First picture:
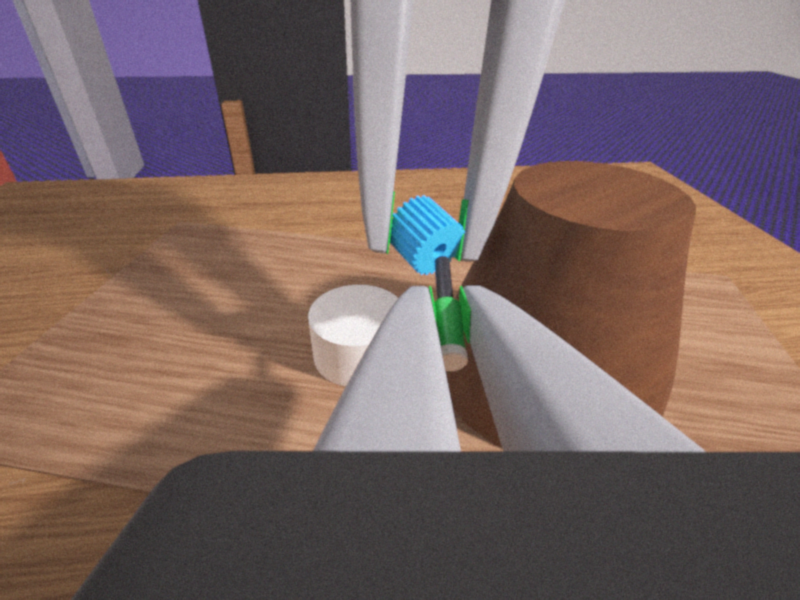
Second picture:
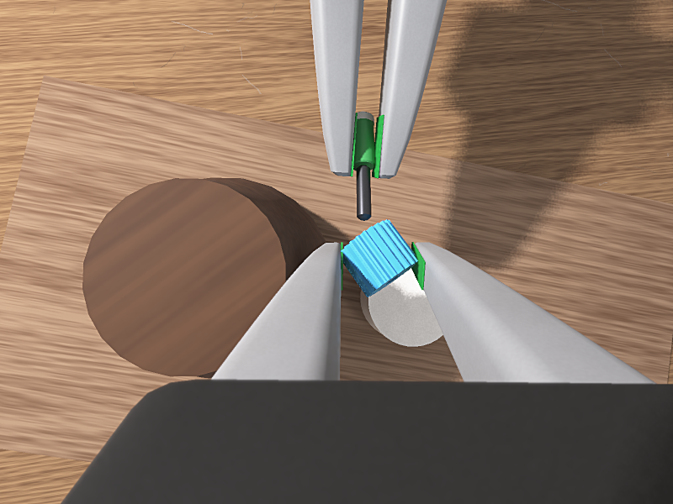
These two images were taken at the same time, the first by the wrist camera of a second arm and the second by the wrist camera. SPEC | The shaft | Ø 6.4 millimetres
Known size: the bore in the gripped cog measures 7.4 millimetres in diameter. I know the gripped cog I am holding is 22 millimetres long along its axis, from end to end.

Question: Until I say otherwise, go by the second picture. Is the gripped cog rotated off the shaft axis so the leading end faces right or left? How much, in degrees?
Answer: Left, 33.9 deg
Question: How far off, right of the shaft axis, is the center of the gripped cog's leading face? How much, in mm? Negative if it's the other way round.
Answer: 0
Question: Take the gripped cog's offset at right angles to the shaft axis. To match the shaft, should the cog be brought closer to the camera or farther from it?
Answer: Closer
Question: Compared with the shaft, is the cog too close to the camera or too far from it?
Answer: Too far
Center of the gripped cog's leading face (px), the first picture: [439, 250]
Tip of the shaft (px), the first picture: [441, 259]
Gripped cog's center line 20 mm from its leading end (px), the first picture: [412, 223]
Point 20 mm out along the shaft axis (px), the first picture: [439, 228]
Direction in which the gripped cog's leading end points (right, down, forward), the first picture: [0.55, 0.66, -0.52]
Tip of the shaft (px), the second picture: [364, 219]
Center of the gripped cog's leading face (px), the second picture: [364, 238]
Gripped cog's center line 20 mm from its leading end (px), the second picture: [391, 276]
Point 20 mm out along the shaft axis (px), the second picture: [365, 263]
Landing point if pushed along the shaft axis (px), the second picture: [363, 221]
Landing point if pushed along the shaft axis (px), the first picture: [440, 263]
